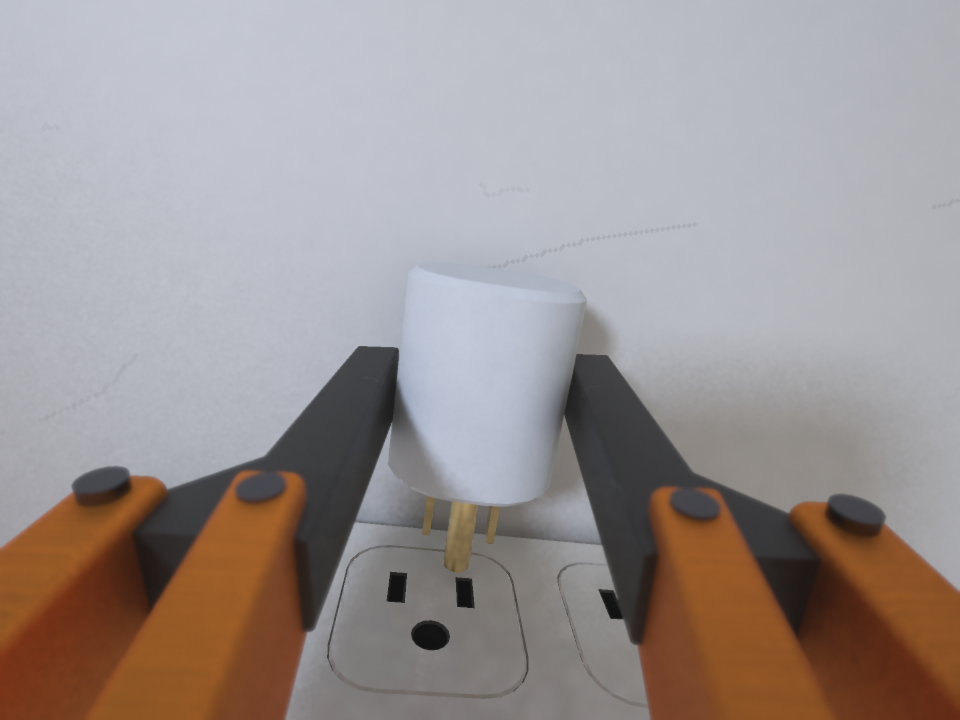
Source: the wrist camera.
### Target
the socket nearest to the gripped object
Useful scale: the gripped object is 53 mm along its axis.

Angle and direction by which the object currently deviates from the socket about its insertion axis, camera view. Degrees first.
5.0° clockwise
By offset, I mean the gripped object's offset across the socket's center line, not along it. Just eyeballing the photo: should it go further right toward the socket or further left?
It should go further left.
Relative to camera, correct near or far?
Near
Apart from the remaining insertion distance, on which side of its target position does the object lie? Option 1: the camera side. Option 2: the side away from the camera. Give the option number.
2
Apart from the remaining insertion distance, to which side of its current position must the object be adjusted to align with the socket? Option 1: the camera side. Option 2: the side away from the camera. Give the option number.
1
